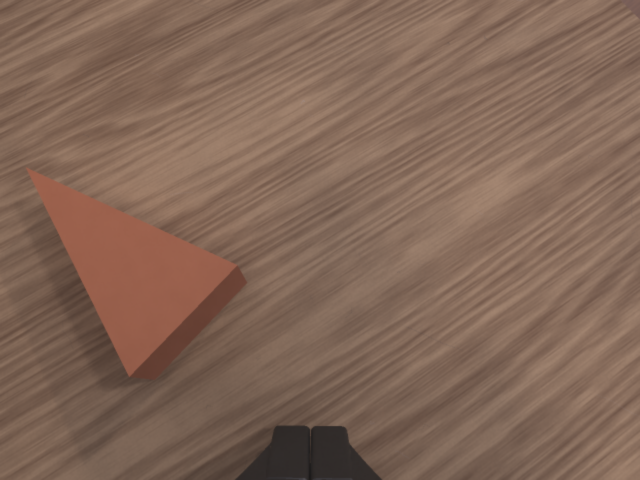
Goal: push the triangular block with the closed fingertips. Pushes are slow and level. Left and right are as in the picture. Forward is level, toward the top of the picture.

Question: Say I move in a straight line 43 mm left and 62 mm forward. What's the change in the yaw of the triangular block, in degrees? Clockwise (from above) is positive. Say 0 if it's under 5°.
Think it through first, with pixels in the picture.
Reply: The push goes from (310, 453) to (181, 251).
In the picture, it goes mostly up.
The center of mass is at (141, 274). Projected to the push's height, it's at (149, 280).
The push's line passes right of the center of mass.
Pushing up, right of the center of mass, turns it counterclockwise.
Answer: -22
